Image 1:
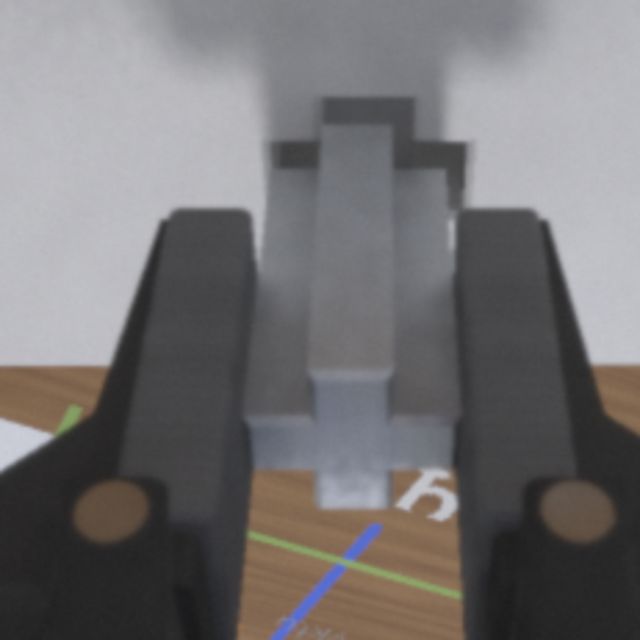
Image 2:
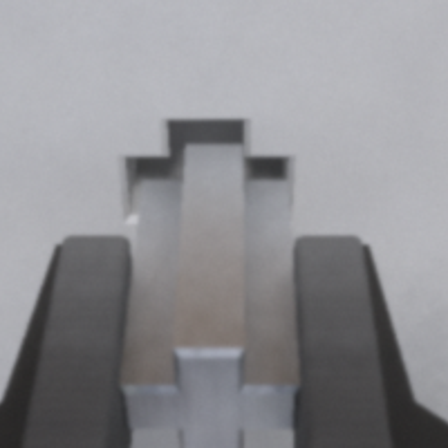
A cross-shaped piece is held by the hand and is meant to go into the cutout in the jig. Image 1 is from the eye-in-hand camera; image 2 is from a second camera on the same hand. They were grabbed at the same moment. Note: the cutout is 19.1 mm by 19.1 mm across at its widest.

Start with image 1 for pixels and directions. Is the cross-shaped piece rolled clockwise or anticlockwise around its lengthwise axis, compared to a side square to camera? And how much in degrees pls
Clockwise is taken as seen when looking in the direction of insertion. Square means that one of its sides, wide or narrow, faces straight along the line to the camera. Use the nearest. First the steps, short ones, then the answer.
Across its tip, its midline runs from (278, 191) to (438, 191)
Square to the camera, that would run from (278, 189) to (438, 193)
So it's rolled about 2° anticlockwise
So: 2° anticlockwise
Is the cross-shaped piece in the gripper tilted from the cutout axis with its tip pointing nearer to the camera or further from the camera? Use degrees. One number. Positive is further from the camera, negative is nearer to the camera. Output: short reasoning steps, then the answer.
If it were straight, the cross-shaped piece would be seen about 40° from end-on
It's seen about 39° from end-on
Its rear end leans 40 - 39 = 1° nearer to the camera, so its tip points further from the camera
So: +1
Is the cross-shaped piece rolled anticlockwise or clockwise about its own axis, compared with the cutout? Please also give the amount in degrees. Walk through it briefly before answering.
Across its tip, its midline runs from (278, 191) to (438, 191)
Matched to the cutout, that would run from (278, 191) to (438, 191)
So it's rolled about 0°
So: 0°
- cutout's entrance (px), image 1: (368, 181)
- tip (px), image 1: (358, 191)
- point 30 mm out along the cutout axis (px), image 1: (365, 417)
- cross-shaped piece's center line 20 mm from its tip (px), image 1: (354, 339)
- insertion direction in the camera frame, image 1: [0.00, -0.67, 0.74]
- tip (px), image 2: (215, 199)
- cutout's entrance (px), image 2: (207, 190)
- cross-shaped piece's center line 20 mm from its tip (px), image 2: (212, 321)
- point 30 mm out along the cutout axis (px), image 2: (200, 383)
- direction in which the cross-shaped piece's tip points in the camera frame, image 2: [0.00, -0.69, 0.73]
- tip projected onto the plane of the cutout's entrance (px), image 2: (215, 190)
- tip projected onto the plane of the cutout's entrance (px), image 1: (358, 180)
